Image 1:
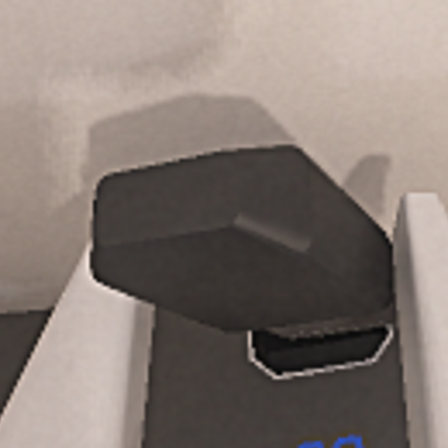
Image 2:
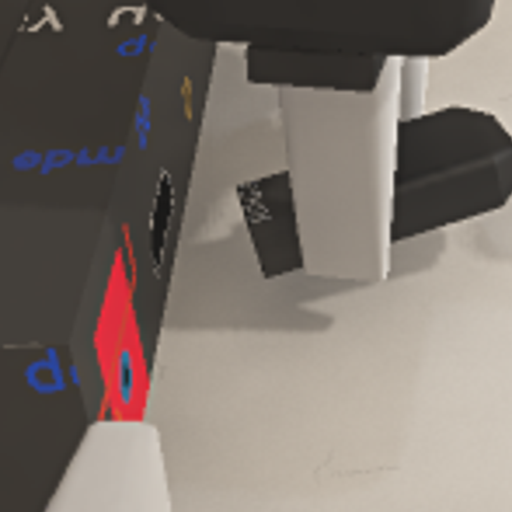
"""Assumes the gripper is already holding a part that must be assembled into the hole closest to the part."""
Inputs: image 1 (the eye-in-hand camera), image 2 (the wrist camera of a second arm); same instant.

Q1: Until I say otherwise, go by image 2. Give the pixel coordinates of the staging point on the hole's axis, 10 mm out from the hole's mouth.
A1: [213, 212]
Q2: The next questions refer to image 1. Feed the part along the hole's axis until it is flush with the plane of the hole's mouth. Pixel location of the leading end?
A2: [349, 336]
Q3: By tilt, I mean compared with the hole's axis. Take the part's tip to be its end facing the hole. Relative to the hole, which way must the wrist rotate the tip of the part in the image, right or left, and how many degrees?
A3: Left, 16 degrees
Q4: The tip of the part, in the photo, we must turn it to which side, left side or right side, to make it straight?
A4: left
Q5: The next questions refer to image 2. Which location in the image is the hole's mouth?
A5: [161, 216]
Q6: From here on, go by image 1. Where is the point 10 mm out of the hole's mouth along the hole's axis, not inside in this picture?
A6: [313, 324]
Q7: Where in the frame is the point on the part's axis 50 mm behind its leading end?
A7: [169, 203]
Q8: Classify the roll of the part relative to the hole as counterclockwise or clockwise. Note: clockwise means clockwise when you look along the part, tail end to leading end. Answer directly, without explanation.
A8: clockwise
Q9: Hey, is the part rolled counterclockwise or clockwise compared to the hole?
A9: clockwise
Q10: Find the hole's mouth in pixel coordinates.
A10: [320, 342]
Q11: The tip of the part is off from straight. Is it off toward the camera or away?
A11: away
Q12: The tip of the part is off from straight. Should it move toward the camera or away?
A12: toward
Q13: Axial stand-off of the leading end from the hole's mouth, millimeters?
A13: 16.9 mm
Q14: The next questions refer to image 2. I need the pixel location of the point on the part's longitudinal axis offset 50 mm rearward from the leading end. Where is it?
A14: [501, 147]
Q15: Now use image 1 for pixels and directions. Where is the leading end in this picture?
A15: [339, 303]
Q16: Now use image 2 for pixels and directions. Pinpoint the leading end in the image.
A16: [248, 227]
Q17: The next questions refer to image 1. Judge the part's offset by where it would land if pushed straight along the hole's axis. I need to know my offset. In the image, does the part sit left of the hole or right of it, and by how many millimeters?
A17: Right of it, 5.0 mm
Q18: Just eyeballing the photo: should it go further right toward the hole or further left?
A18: It should go further left.
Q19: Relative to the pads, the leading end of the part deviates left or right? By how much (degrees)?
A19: right, 23°
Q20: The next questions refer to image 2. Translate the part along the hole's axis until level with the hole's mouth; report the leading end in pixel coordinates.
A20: [157, 233]
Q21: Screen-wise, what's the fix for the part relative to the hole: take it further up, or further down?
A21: Take it further up on the screen.
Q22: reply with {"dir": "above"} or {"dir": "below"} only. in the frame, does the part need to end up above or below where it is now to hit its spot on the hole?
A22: {"dir": "above"}
